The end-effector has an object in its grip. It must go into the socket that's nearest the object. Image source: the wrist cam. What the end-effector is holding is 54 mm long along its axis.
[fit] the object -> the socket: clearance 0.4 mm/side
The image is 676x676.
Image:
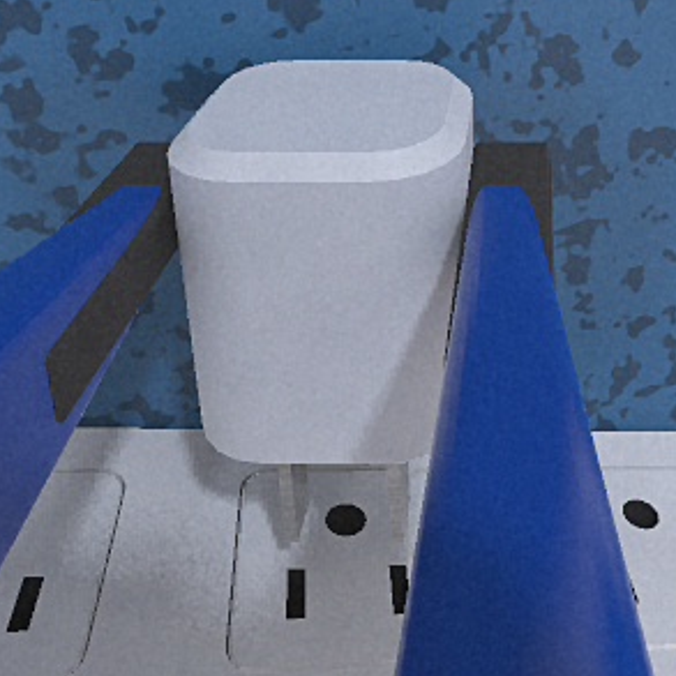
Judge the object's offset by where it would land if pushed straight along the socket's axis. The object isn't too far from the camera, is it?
Yes, it is.

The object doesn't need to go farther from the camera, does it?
No, it doesn't.

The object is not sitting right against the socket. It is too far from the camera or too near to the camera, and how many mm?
Too far from the camera, by 2.4 mm.

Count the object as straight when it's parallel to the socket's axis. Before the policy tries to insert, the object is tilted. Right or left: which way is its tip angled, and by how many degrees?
Right, 11 degrees

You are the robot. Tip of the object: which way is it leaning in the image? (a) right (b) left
a

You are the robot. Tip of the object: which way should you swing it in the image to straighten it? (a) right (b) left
b

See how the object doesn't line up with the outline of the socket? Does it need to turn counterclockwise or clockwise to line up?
counterclockwise

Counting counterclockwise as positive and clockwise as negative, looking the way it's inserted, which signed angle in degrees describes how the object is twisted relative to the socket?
-13°

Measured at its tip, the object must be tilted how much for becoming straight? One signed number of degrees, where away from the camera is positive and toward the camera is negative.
-2°

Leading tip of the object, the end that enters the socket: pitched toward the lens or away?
Away

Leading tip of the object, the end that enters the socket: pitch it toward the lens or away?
Toward the lens
